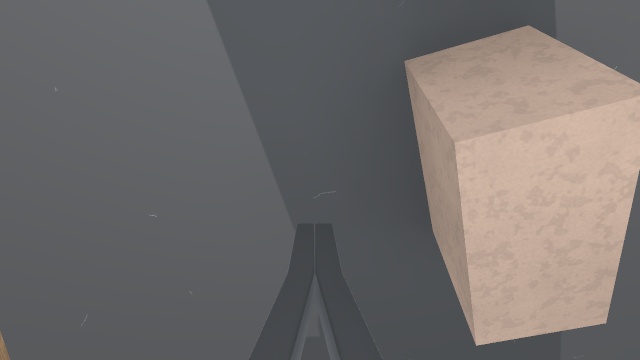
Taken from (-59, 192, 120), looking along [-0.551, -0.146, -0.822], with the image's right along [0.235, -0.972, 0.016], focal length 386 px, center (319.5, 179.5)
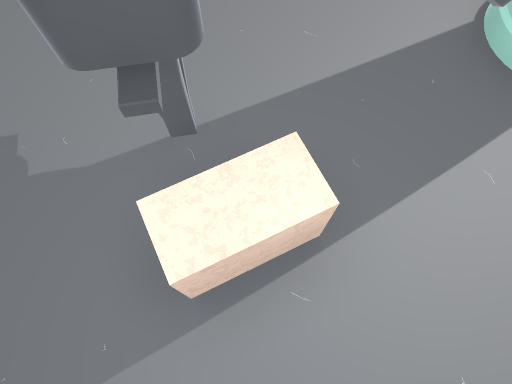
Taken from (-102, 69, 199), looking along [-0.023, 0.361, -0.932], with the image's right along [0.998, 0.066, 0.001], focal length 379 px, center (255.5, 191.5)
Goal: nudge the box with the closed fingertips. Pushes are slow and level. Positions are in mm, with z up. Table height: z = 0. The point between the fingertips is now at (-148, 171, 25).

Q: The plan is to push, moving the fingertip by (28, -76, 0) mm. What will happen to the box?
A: It slides, and turns counterclockwise by about 55° (seen from above).
